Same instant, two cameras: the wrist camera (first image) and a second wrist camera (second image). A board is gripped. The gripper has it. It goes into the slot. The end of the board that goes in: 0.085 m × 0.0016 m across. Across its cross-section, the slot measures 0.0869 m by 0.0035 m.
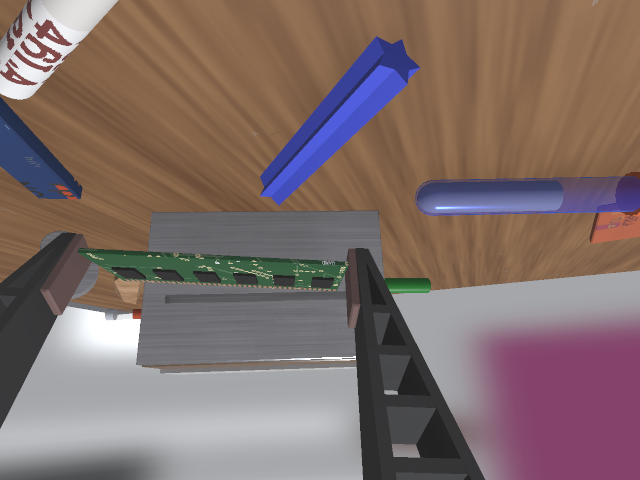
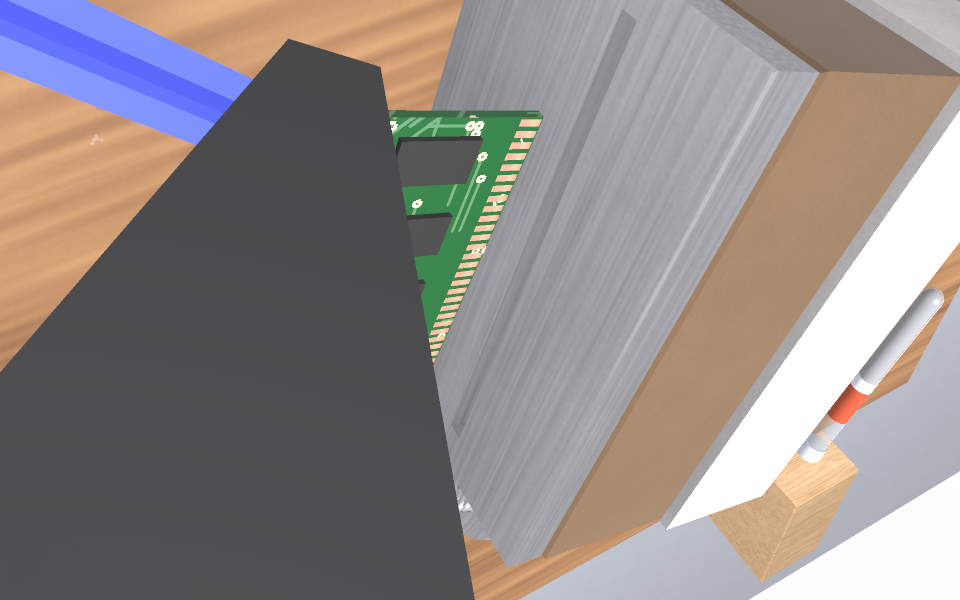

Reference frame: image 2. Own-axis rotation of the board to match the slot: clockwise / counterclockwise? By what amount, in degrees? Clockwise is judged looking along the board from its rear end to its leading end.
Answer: counterclockwise, 4 degrees
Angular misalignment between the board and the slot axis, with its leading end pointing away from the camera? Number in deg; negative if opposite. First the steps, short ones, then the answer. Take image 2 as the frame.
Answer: If it were straight, the board would be seen about 59° from end-on
It's seen about 59° from end-on
Its rear end leans 59 - 59 = 0°
Final answer: 0
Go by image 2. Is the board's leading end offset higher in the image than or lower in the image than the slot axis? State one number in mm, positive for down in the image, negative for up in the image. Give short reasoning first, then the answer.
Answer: Leading end at [452, 316], slot at [527, 259]
Gap along the axis ≈ 7.7 mm
Pushed straight in, it lands at [488, 311]
Its miss has a component of 46.4 px down in the image
Scale that way ≈ 5.79 px/mm
Offset = 46.4 / 5.79 = 8.0 mm
Final answer: +8.0
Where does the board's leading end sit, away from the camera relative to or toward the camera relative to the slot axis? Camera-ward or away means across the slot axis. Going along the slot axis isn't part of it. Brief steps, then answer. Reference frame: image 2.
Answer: Leading end at [452, 316], slot at [527, 259]
Gap along the axis ≈ 7.7 mm
Pushed straight in, it lands at [488, 311]
Its miss has a component of 44.7 px away from the camera
Scale that way ≈ 3.32 px/mm
Offset = 44.7 / 3.32 = 13.5 mm
Final answer: away
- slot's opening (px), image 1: [270, 296]
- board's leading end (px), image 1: [231, 284]
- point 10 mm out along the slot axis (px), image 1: [269, 292]
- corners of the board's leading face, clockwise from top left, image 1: [130, 277], [331, 287], [331, 291], [129, 281]
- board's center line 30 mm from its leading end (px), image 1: [219, 264]
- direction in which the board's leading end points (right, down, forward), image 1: [-0.06, 0.32, 0.94]
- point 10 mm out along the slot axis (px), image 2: [477, 265]
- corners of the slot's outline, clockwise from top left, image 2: [621, 10], [636, 22], [459, 437], [451, 424]
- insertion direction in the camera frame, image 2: [0.83, -0.11, 0.55]
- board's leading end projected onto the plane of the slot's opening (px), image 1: [234, 288]
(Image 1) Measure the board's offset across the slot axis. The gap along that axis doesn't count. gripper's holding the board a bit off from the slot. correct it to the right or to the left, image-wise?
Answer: to the right
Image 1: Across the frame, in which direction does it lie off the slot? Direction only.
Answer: left
